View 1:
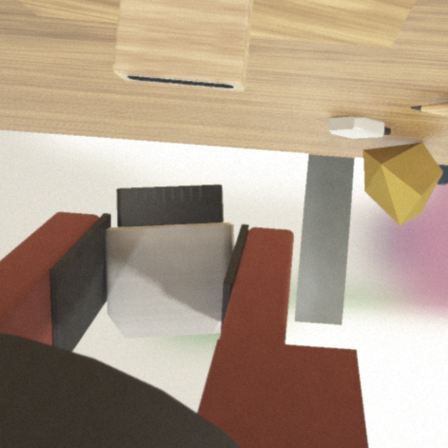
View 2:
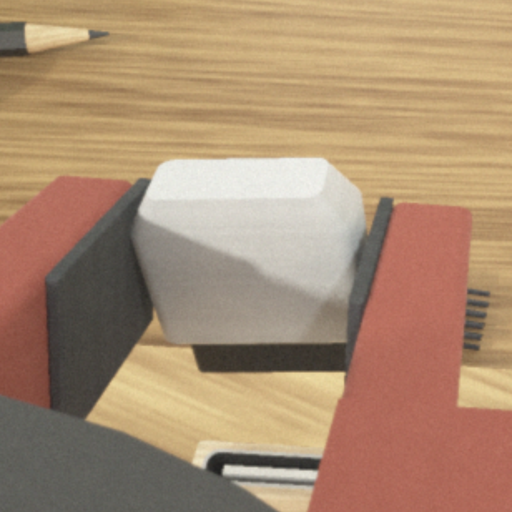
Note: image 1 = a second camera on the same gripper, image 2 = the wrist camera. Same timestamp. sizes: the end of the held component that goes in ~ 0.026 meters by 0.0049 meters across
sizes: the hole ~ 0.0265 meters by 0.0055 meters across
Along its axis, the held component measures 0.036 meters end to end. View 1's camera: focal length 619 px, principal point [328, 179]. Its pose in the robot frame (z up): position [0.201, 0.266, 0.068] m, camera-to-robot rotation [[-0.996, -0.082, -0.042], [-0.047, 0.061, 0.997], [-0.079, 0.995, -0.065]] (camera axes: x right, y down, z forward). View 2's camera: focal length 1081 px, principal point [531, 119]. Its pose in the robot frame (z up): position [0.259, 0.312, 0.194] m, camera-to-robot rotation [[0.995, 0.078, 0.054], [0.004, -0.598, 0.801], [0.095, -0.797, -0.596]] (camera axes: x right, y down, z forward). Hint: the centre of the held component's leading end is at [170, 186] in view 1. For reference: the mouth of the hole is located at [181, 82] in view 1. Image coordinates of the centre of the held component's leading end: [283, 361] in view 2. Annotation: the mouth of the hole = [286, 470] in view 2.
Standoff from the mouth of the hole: 26 mm
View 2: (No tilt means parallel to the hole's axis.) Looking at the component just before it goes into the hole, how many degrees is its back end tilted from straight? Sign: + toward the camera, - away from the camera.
-2°
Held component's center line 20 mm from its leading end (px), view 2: [260, 266]
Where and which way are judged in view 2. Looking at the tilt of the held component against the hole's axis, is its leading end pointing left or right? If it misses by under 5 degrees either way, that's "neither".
Right
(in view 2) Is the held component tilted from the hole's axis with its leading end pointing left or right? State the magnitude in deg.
7 degrees right
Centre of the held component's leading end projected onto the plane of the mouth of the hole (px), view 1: [180, 82]
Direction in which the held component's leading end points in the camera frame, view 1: [-0.04, -1.00, 0.05]
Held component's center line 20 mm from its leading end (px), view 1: [172, 266]
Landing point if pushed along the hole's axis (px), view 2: [289, 465]
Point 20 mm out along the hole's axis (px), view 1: [173, 161]
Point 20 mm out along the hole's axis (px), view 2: [281, 392]
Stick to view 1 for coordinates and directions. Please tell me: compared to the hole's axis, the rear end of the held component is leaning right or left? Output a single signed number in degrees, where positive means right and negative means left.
+7
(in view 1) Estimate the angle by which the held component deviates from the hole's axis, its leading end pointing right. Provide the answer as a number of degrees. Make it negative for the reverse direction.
-7
